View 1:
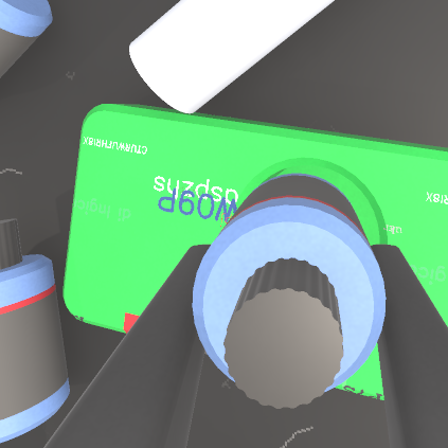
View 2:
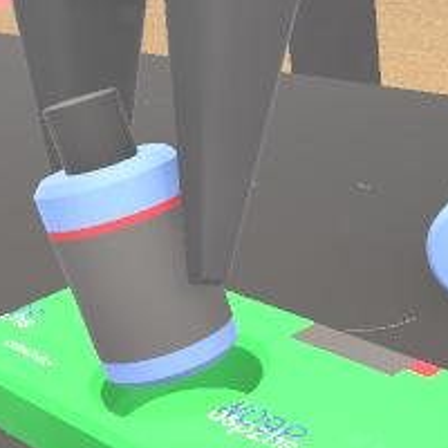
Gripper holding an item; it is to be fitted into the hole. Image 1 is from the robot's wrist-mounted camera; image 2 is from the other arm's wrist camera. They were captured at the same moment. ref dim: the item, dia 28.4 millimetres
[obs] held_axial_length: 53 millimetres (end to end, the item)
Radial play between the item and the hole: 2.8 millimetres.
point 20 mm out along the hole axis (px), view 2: [163, 284]
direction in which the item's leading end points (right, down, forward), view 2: [0.26, 0.87, 0.42]
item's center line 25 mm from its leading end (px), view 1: [292, 270]
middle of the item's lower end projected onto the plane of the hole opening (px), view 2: [178, 377]
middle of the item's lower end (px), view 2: [175, 361]
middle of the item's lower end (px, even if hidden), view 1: [297, 234]
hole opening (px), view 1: [306, 238]

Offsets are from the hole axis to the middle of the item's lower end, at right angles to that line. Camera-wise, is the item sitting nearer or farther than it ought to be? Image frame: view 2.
nearer

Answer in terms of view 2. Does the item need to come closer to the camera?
No.
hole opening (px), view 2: [180, 371]
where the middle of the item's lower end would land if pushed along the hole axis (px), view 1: [301, 230]
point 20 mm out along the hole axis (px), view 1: [282, 264]

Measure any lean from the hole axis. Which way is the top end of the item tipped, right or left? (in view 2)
It's tipped left.

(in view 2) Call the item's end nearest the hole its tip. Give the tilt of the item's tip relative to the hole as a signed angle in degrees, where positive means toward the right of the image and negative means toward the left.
+8.4°

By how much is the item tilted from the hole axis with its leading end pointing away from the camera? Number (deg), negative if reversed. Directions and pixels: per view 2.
-9.8

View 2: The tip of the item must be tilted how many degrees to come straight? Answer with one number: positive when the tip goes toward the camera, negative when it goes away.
-9.8°
